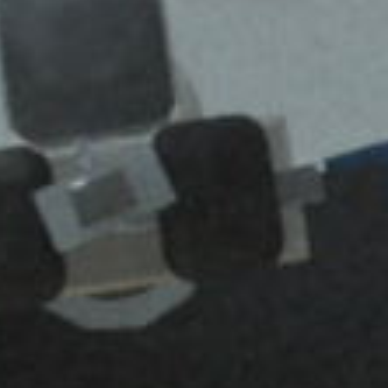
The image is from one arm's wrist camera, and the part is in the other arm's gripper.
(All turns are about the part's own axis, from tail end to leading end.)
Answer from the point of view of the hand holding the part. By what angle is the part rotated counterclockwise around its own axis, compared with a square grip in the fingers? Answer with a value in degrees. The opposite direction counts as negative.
-16

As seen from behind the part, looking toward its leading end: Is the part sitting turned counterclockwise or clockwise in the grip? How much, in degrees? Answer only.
16 degrees clockwise

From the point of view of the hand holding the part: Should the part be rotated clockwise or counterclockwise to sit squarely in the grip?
Counterclockwise

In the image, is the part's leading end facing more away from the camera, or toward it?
Toward
